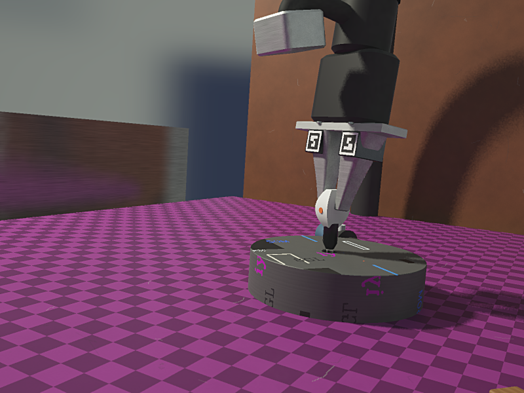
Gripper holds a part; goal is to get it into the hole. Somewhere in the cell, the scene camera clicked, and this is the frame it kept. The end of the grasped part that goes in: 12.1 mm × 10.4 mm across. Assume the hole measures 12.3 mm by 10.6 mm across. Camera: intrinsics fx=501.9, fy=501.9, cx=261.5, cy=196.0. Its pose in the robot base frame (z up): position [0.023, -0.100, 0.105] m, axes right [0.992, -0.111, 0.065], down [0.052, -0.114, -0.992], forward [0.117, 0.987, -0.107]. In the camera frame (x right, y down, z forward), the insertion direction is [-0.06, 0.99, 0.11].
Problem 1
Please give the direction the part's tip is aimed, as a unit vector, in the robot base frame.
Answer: [0.00, -0.01, -1.00]

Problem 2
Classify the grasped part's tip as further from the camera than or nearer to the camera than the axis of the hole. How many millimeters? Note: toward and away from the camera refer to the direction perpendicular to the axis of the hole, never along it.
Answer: Hard to tell from this view: somewhere between 9.0 mm nearer and 6.0 mm further. A closer look or another angle would help.

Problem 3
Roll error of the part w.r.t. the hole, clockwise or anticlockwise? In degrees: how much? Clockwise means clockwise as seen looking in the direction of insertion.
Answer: Hard to tell from this view: somewhere between 10° clockwise and 18° anticlockwise. A closer look or another angle would help.

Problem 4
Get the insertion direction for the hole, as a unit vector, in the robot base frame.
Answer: [0.00, 0.00, -1.00]
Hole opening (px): [329, 251]
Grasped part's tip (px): [329, 248]
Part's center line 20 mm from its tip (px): [331, 221]
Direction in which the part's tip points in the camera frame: [-0.06, 0.99, 0.09]
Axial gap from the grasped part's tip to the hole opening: 2.2 mm
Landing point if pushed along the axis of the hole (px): [329, 251]
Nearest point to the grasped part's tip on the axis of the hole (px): [329, 248]
